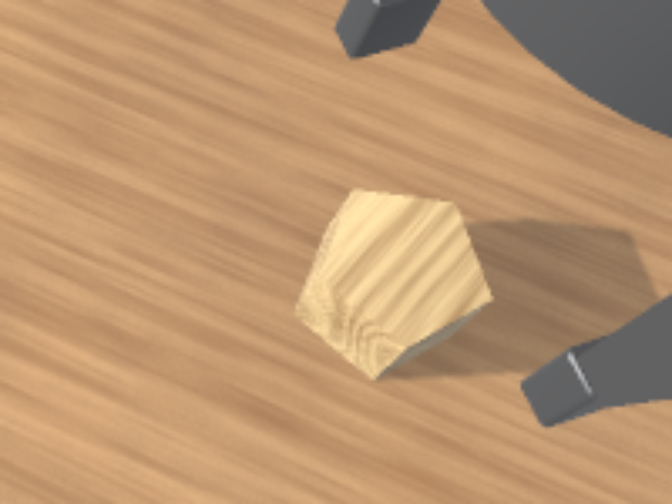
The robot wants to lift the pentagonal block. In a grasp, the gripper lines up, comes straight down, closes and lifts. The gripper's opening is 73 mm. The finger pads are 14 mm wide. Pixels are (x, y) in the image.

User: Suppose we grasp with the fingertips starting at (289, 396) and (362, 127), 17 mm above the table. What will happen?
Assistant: It's held firmly, and lifts cleanly.
